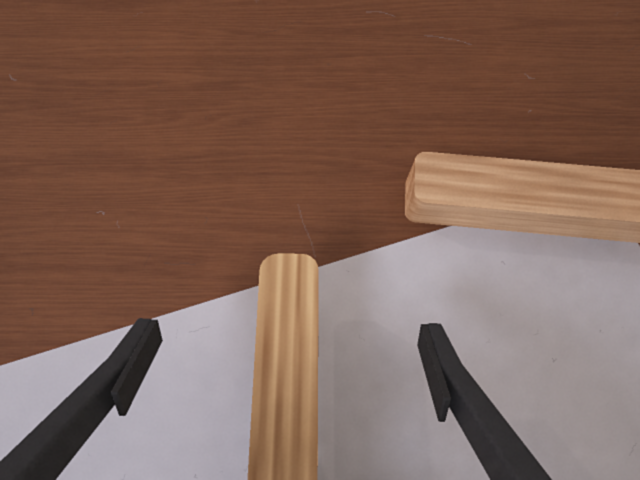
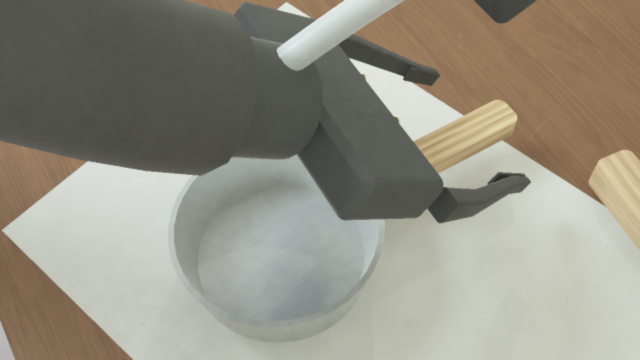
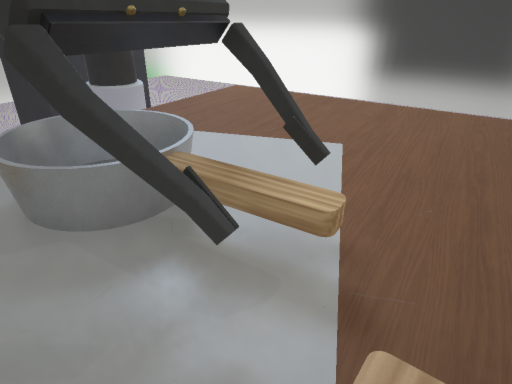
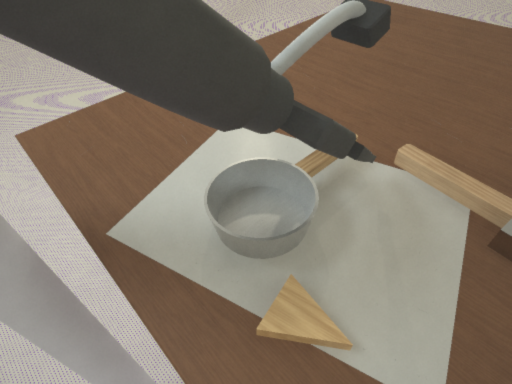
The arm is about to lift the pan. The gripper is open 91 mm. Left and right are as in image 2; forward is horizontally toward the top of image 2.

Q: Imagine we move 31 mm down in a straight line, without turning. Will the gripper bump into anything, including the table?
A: No
